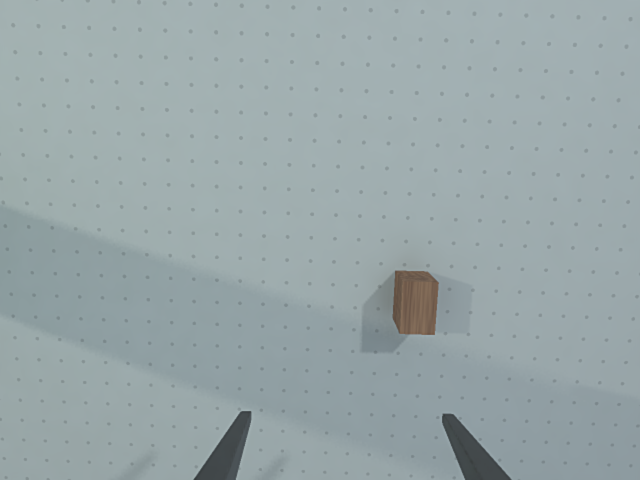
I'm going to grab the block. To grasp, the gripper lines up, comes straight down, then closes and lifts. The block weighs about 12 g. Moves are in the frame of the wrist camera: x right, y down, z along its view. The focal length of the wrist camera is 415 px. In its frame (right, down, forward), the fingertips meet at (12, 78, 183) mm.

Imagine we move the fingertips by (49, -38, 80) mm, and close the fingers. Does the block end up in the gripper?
Yes.

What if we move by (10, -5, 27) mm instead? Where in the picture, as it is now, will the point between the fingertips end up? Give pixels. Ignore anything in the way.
(363, 383)

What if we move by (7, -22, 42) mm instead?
(354, 343)

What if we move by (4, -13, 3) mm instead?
(353, 385)

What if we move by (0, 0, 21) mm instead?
(343, 398)

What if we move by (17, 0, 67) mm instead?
(366, 369)

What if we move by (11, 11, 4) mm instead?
(369, 437)

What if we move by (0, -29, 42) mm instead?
(341, 330)

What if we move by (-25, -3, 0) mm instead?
(289, 410)
